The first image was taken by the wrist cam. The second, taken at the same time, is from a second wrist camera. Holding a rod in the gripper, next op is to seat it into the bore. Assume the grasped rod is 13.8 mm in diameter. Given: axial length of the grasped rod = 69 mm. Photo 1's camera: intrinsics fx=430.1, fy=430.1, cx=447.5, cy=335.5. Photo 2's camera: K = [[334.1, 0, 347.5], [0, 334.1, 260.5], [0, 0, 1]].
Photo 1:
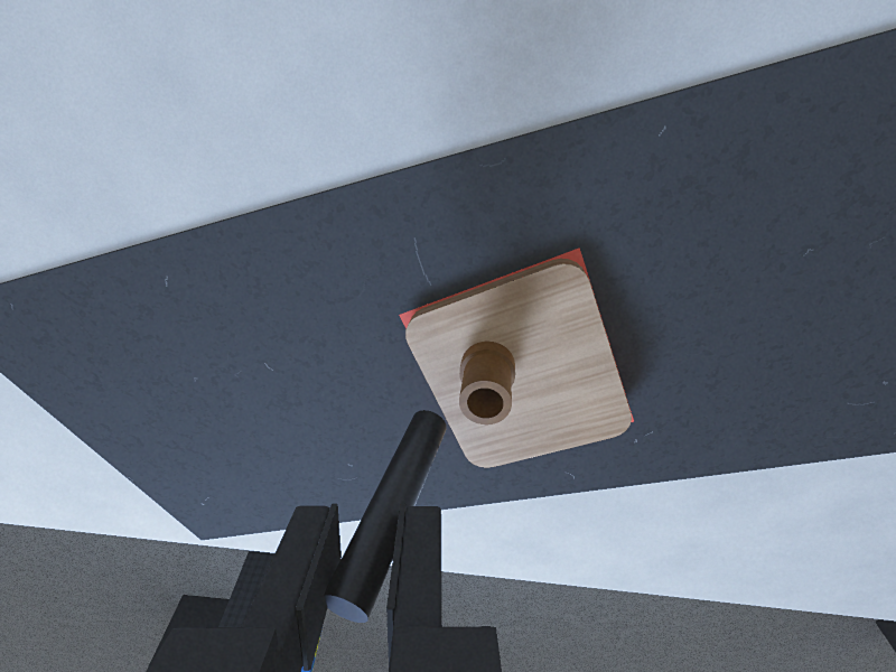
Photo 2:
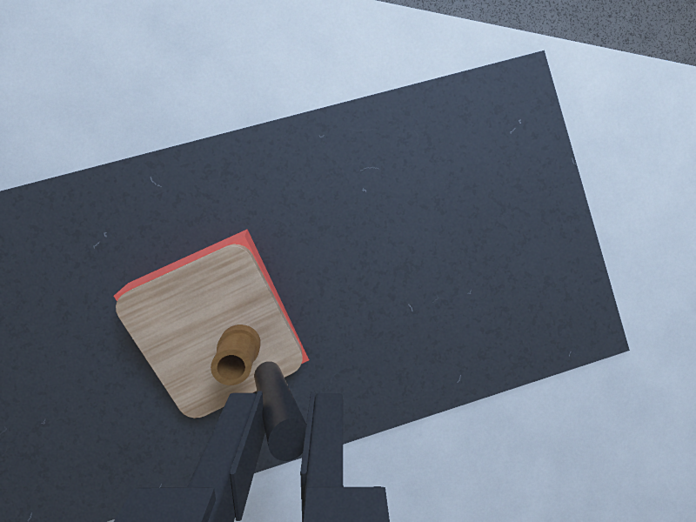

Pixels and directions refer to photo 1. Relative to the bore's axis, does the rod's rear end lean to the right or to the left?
left
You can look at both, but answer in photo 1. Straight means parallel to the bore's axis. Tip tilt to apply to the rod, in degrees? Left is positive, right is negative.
+9.4°
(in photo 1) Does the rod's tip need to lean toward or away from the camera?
It needs to lean away from the camera.
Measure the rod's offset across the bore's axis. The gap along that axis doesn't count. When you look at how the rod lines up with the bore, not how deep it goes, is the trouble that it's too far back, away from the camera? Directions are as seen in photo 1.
Yes
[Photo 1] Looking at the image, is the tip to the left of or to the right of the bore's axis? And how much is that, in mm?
20.6 mm left
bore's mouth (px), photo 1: x=485, y=403
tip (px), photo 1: x=429, y=423
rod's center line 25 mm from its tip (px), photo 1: x=405, y=475
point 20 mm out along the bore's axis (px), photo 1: x=483, y=434
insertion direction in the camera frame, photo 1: [0.12, -0.43, 0.89]
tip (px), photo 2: x=267, y=374
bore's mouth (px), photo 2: x=231, y=367
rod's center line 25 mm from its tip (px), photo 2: x=273, y=391
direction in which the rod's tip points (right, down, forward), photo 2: [-0.33, 0.01, 0.94]
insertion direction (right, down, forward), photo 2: [-0.15, -0.18, 0.97]
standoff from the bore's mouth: 13.7 mm
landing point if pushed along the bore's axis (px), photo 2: x=269, y=362
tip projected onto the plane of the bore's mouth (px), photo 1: x=434, y=403
